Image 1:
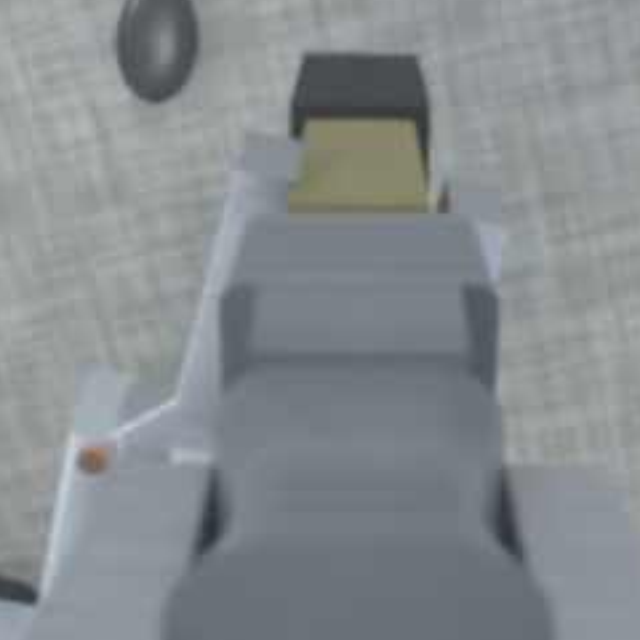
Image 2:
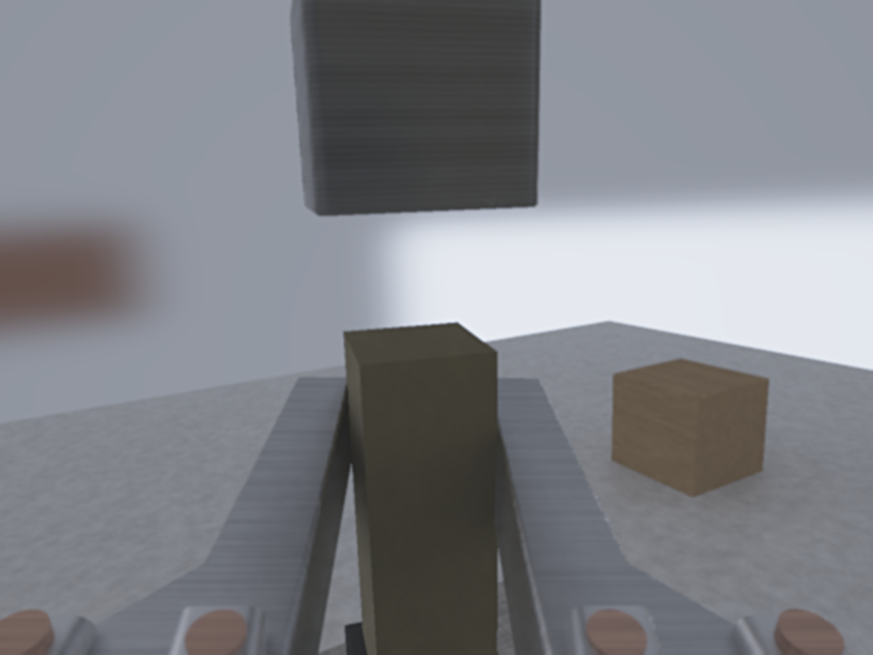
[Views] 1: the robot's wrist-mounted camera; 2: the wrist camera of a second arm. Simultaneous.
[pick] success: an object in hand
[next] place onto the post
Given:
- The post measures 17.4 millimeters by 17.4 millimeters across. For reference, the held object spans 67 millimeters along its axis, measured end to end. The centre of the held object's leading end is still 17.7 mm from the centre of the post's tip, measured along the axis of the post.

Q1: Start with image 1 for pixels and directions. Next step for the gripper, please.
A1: It's lined up and straight, so guide it straight on.
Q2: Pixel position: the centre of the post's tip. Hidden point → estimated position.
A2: [359, 271]
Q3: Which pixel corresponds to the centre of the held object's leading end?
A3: [359, 322]
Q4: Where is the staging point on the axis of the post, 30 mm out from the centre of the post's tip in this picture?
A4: [358, 364]
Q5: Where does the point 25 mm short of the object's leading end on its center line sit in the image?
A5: [358, 418]
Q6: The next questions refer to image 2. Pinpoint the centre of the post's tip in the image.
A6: [414, 340]
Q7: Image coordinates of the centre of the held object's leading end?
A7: [409, 207]
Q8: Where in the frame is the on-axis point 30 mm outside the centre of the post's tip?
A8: [406, 105]
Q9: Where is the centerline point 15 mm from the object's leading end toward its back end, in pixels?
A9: [405, 81]
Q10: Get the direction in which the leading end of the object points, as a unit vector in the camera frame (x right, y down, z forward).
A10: [0.03, 0.97, 0.25]
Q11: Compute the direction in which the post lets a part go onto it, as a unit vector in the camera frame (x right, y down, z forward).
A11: [0.03, 0.97, 0.25]
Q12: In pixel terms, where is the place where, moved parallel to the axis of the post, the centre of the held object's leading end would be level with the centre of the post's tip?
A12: [414, 340]
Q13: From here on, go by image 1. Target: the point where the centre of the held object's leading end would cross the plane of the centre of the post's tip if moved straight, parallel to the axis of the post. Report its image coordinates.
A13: [359, 271]
